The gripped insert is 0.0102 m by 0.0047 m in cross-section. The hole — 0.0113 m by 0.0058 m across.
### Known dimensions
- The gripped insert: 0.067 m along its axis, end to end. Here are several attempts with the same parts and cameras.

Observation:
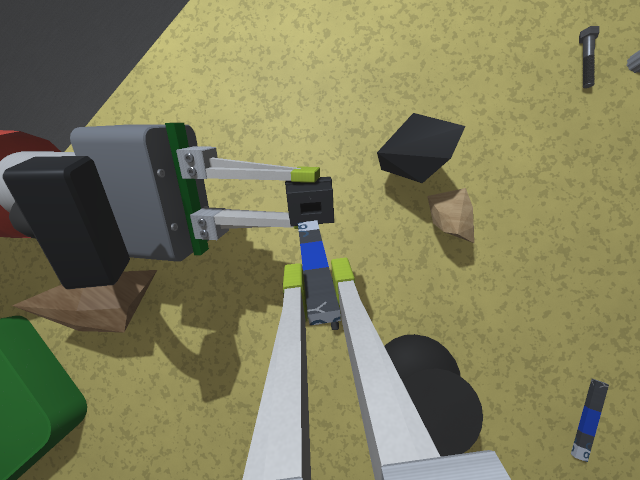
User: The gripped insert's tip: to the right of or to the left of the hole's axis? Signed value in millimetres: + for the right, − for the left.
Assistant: -2.7
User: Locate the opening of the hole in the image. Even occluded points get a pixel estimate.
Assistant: (311, 208)
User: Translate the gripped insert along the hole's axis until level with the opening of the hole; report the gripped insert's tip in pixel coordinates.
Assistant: (307, 219)

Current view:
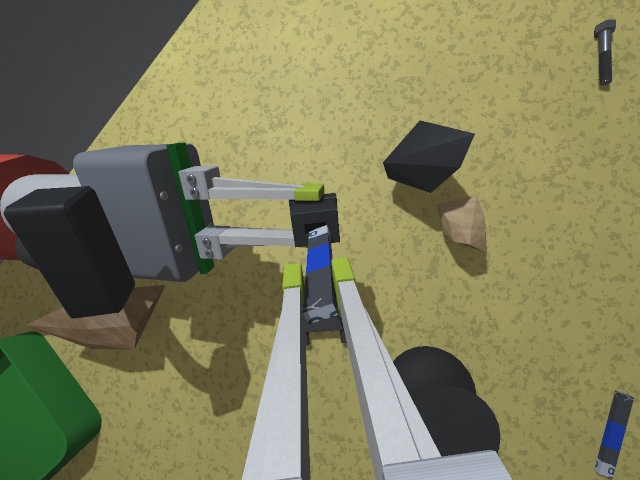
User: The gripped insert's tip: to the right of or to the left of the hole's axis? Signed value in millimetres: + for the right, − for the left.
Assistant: 1.8
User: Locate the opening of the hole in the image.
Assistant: (315, 228)
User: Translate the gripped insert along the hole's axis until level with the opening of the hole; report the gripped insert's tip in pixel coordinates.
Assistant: (319, 231)

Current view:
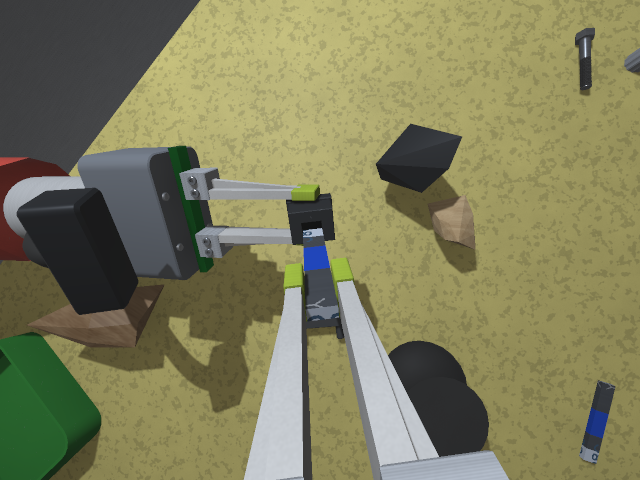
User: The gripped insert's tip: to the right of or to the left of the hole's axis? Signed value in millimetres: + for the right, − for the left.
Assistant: 0.0
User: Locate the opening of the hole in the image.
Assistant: (312, 227)
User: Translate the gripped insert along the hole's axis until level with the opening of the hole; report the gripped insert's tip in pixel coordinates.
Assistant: (312, 227)
